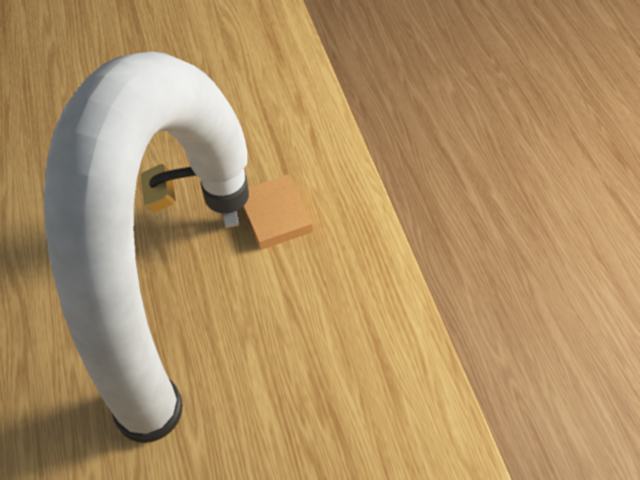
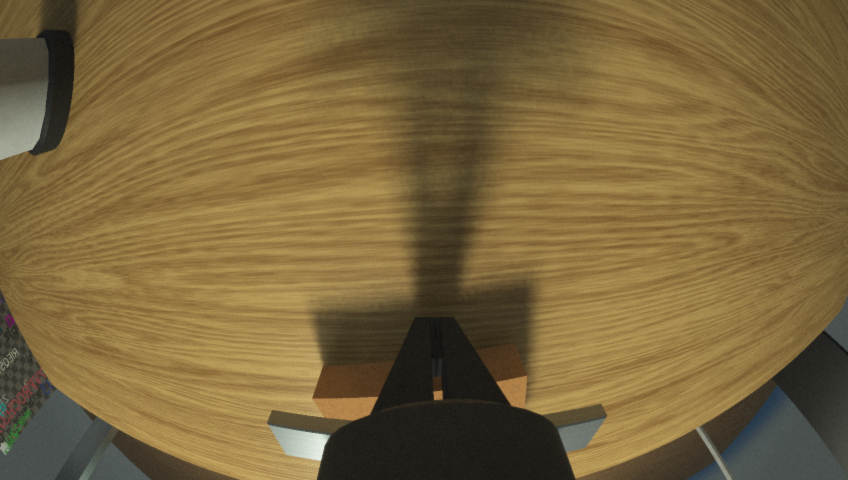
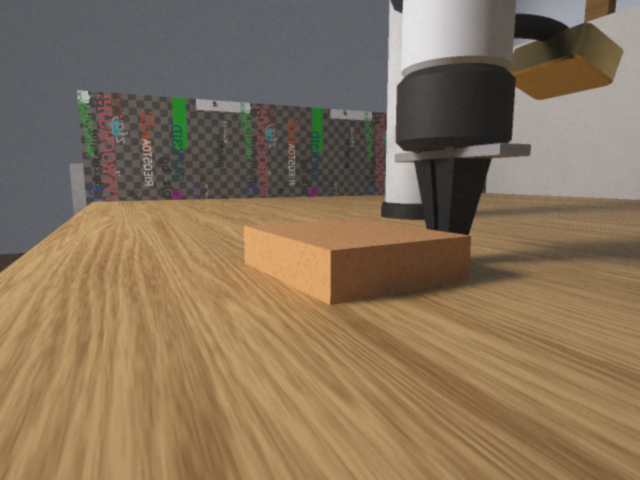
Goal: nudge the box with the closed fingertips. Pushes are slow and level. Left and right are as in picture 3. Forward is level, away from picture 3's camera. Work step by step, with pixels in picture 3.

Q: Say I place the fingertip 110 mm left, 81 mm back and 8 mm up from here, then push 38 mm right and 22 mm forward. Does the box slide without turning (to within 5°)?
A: Center of mass: (346, 250)
Path: (250, 269) to (335, 259)
Looking along the push, its line passes 27 mm right of the center of mass.
Pushing on the right turns it counterclockwise.
Answer: No
